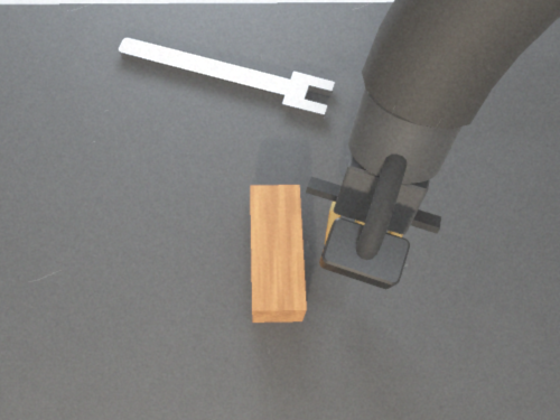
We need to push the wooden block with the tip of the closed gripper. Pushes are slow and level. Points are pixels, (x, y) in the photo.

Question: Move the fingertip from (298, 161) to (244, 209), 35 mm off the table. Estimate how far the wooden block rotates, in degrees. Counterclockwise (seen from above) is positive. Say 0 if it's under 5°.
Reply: 22
